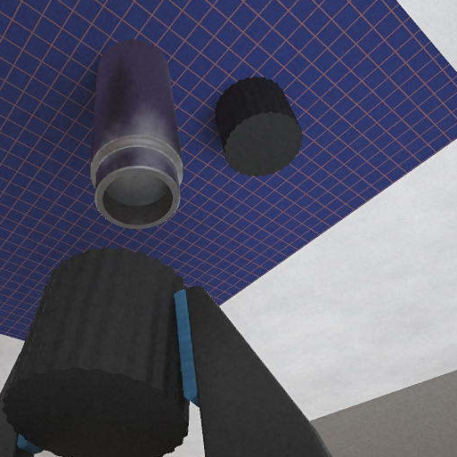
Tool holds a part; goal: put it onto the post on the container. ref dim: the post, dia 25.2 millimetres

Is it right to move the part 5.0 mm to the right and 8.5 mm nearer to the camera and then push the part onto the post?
No. That move goes the wrong way. Swing the part's back end 7.9 degrees to the right and 7.3 degrees further from the camera, pivoting on its leading end. Shift the part 5.0 mm to the right and 8.5 mm further from the camera. Then slide it straight on.

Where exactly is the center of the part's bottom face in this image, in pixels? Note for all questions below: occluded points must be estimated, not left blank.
(119,302)

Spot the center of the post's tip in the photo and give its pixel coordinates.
(137,200)

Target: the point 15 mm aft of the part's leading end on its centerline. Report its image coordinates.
(107,361)

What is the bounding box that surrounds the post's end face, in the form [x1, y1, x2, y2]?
[96, 168, 178, 228]

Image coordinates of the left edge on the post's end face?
(96,201)

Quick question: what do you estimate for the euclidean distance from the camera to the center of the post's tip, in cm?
13.4 cm

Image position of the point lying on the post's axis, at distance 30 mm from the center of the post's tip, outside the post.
(140,282)

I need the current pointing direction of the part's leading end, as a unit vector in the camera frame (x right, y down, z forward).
[0.07, -0.63, 0.78]

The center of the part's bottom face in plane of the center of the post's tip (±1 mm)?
No

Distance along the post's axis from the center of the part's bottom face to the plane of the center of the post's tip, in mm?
41.8 mm

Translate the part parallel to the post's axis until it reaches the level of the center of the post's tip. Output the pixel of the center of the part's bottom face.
(119,178)

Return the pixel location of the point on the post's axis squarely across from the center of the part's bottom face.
(142,323)
